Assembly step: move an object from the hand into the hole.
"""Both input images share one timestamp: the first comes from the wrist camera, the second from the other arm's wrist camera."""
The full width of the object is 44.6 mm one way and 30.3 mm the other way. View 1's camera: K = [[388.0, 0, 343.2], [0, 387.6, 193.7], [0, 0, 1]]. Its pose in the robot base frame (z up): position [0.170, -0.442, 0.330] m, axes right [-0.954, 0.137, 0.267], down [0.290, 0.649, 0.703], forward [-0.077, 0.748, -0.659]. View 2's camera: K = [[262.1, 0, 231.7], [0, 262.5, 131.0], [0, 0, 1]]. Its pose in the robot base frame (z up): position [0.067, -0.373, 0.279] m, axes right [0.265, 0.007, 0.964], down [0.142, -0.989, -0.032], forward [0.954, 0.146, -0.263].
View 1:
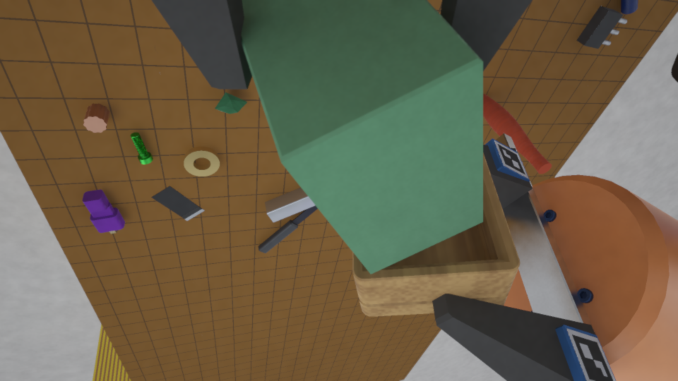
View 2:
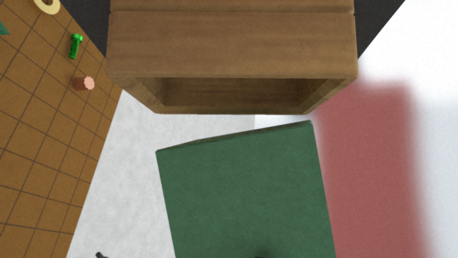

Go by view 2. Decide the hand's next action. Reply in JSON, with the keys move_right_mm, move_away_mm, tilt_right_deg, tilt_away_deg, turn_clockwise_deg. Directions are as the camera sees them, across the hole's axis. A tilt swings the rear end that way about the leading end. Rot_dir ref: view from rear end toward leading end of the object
{"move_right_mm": -2.8, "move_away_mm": -9.1, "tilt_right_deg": -11, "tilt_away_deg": -10, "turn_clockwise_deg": 18}
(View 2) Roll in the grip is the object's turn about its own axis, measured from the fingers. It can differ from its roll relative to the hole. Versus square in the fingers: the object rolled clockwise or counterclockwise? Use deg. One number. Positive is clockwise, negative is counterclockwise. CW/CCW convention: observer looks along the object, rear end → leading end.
-20
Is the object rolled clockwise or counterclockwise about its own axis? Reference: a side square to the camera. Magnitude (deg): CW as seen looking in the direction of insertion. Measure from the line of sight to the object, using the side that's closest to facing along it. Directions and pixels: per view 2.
counterclockwise, 15°
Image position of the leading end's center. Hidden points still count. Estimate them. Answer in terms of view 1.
(390, 181)
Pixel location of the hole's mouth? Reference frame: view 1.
(421, 191)
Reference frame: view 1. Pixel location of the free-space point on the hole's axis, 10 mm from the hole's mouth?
(422, 167)
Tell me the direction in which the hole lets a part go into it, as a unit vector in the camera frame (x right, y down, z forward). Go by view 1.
[0.14, 0.65, 0.75]
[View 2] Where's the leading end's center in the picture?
(240, 133)
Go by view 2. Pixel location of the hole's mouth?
(231, 99)
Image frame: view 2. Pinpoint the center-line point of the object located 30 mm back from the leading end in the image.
(257, 224)
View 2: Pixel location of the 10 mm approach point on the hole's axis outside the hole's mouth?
(231, 133)
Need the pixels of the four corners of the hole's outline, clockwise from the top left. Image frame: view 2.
(129, 80), (334, 81), (297, 112), (164, 111)
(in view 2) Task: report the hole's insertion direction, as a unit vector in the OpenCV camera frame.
[0.01, -0.99, 0.15]
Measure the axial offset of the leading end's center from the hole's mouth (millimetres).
8.6 mm
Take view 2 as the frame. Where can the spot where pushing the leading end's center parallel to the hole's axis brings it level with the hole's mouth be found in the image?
(240, 107)
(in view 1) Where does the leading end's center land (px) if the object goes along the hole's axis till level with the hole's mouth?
(392, 201)
